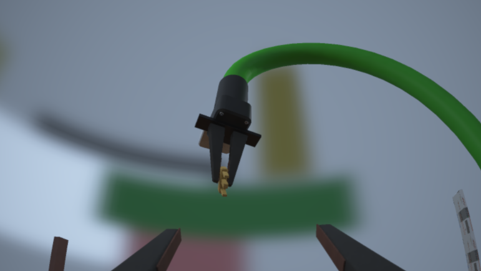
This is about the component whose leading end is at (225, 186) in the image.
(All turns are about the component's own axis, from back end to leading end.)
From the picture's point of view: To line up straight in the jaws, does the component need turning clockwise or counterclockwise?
clockwise
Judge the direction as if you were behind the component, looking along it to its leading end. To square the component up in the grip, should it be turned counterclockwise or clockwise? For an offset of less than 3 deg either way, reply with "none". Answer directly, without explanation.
counterclockwise
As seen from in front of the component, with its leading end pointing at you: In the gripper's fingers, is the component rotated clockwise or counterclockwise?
counterclockwise
